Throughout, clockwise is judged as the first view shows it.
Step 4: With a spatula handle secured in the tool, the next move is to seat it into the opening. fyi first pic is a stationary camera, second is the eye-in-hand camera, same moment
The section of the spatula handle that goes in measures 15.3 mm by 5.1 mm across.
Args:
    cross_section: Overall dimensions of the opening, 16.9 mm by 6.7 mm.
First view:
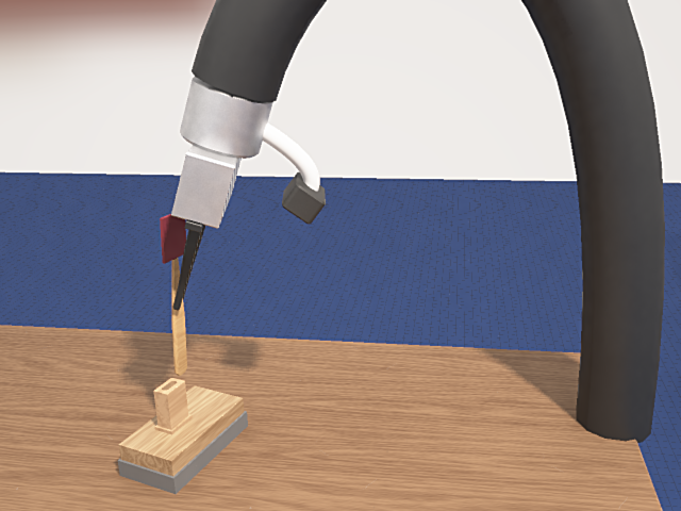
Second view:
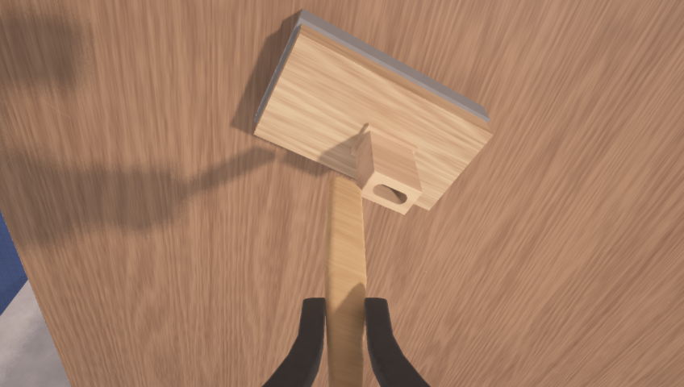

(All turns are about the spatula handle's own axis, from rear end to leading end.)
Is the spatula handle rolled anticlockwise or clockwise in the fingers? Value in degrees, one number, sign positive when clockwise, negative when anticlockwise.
+28
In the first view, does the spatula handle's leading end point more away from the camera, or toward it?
away
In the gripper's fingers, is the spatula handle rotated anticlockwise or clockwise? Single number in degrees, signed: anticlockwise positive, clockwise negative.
-28
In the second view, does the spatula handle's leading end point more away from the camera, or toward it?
away
